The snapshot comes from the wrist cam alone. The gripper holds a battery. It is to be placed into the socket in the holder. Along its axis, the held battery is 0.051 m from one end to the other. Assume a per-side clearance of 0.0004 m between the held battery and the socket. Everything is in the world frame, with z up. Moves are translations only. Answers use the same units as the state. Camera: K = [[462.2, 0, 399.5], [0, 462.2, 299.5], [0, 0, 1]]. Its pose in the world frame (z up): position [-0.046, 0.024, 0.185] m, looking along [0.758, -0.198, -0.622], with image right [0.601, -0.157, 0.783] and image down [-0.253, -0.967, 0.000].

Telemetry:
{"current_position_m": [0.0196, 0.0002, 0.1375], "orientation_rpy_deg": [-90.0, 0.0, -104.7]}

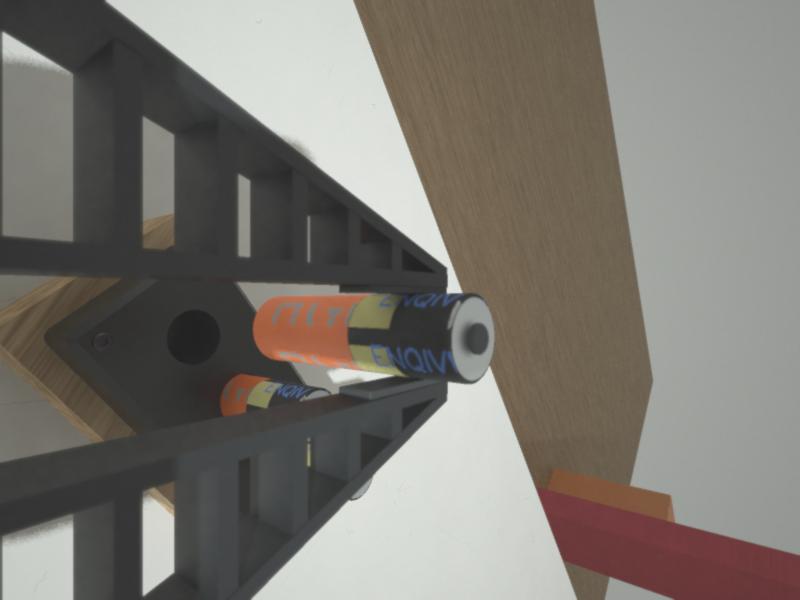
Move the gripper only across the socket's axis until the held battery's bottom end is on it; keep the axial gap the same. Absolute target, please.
[0.0184, -0.0036, 0.1375]
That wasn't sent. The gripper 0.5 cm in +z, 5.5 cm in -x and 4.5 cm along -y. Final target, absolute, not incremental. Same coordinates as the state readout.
[-0.0354, -0.0448, 0.1425]
